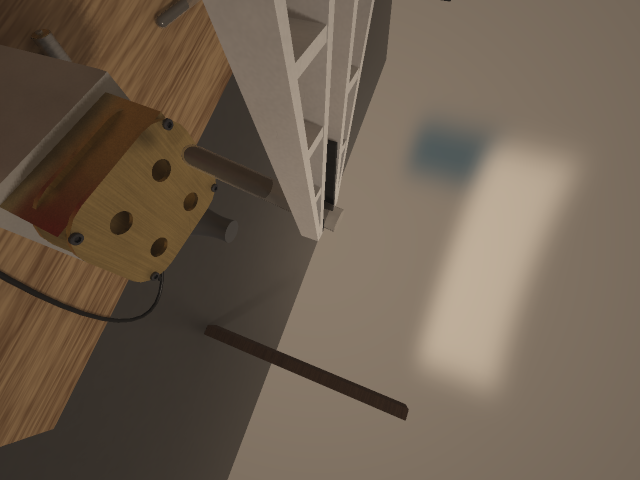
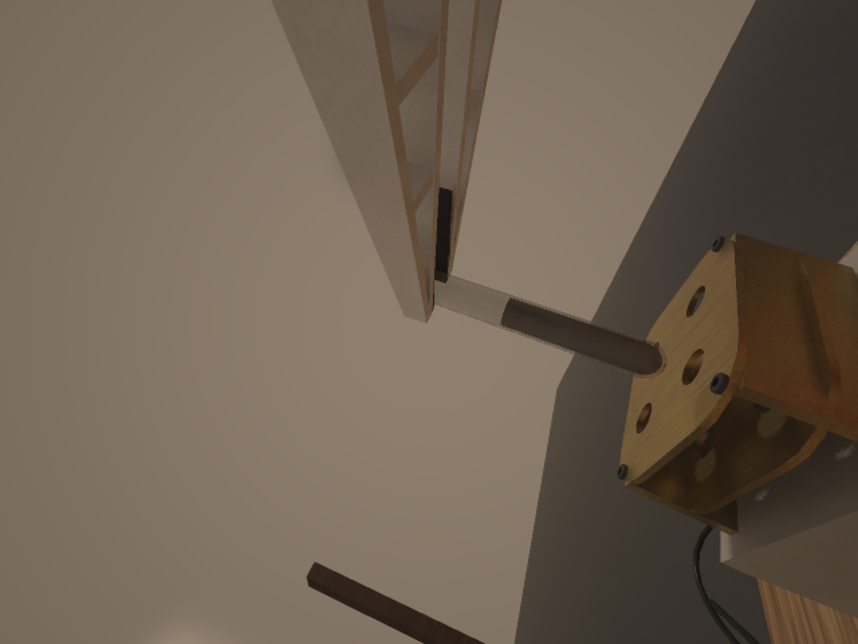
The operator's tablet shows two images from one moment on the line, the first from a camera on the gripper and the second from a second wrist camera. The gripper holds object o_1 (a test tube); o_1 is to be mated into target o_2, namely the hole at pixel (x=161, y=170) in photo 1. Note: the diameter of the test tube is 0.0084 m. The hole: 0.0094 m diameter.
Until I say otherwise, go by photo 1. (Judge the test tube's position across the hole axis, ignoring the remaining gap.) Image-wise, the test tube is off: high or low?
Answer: High

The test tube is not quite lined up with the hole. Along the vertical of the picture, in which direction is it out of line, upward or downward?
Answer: Upward

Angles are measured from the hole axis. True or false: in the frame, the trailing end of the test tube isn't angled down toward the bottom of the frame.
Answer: False

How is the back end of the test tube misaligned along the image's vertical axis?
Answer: Tilted down

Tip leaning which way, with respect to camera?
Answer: Toward the camera.

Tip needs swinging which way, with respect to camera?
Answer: Away from the camera.

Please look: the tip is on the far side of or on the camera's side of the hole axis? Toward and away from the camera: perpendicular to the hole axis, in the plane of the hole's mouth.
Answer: Camera's side

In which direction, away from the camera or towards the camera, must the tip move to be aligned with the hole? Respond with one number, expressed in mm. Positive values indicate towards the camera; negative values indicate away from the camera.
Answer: -1.6
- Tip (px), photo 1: (184, 151)
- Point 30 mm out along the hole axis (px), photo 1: (224, 196)
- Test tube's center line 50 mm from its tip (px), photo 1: (300, 203)
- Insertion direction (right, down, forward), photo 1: [-0.90, -0.37, 0.23]
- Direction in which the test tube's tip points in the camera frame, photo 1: [-0.89, -0.41, 0.17]
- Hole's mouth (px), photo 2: (692, 367)
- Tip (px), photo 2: (664, 366)
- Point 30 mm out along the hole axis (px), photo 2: (568, 320)
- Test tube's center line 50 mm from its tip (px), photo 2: (456, 294)
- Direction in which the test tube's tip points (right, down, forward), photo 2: [0.89, 0.34, -0.30]
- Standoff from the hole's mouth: 8.3 mm
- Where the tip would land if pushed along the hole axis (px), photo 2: (704, 381)
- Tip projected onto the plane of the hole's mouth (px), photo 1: (167, 145)
